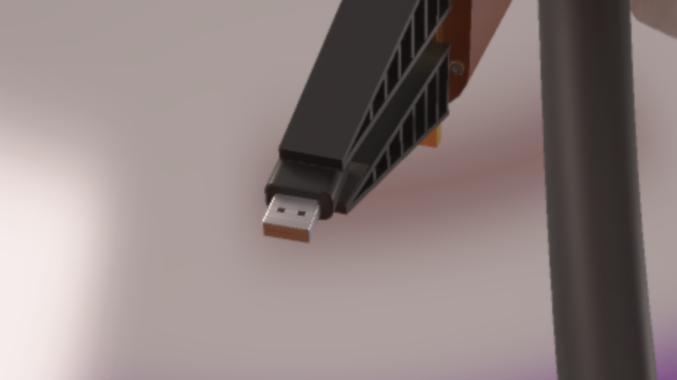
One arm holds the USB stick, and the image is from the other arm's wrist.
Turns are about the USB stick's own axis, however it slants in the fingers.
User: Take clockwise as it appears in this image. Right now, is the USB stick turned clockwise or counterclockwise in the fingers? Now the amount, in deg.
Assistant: Clockwise, 4.3°

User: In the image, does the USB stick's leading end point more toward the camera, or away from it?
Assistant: Toward
